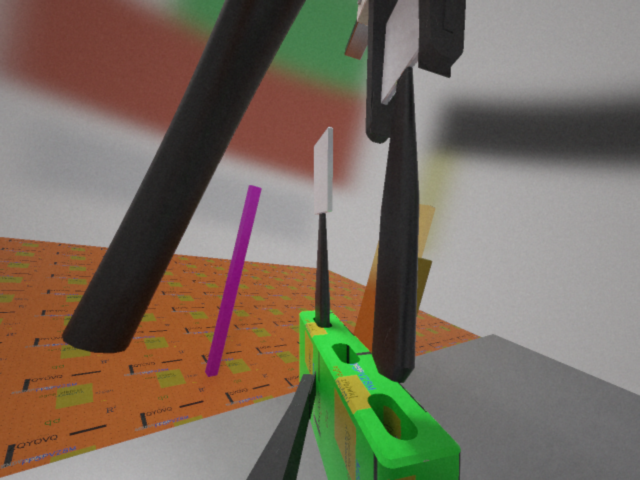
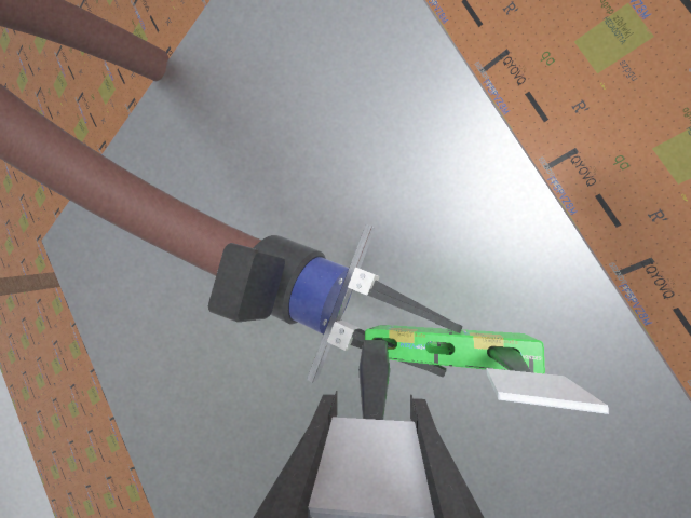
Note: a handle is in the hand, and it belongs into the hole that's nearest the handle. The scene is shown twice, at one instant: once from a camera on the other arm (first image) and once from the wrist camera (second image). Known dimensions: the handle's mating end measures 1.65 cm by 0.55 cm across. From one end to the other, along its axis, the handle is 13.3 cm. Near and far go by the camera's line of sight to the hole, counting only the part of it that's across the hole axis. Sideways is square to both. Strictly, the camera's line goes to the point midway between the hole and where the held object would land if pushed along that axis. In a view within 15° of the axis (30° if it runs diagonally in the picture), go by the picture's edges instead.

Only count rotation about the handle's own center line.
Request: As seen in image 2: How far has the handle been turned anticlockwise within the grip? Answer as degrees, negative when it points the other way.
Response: 0
